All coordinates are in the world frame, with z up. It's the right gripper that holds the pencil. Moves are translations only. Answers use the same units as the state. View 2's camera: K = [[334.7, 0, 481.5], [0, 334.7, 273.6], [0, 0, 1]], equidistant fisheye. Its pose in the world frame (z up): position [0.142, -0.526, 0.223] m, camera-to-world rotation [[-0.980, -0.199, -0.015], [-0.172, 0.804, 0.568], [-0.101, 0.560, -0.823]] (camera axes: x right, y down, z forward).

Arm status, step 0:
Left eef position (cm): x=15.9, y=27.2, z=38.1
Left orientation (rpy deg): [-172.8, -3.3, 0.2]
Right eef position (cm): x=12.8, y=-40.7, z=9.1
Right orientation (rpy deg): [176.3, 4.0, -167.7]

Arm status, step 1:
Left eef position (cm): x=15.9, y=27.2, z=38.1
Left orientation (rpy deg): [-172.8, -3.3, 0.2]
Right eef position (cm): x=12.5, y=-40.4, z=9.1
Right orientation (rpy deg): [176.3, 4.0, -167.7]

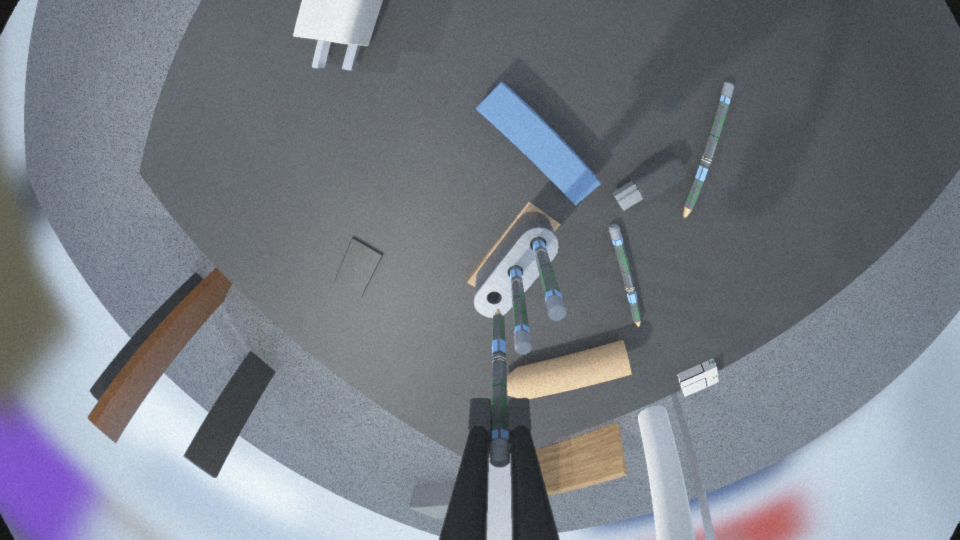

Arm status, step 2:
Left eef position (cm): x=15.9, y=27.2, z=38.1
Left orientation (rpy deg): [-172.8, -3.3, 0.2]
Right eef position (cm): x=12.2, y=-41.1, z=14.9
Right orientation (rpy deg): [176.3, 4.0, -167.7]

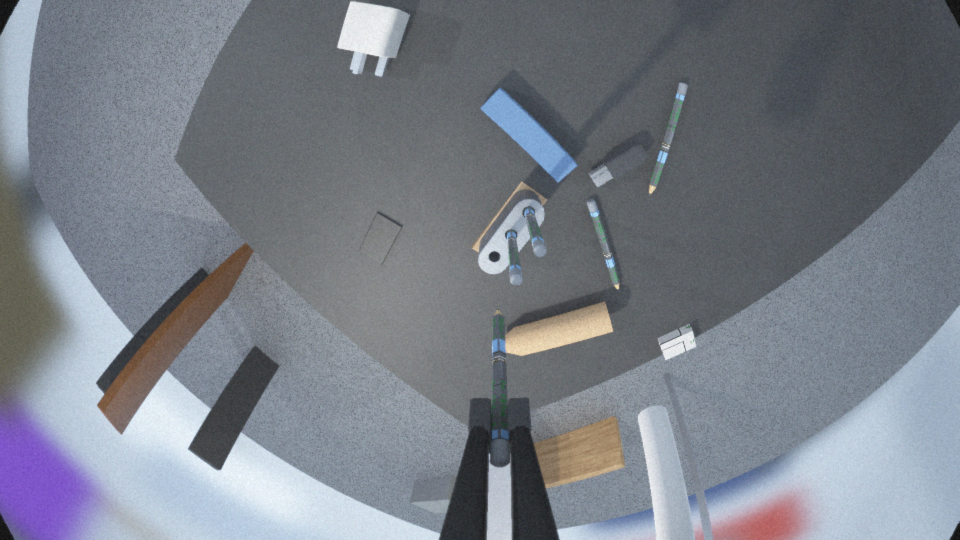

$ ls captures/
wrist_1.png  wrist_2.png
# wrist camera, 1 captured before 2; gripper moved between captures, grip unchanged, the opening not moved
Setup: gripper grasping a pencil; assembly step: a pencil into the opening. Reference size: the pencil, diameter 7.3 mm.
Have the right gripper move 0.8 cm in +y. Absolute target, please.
x=12.2, y=-40.3, z=14.9
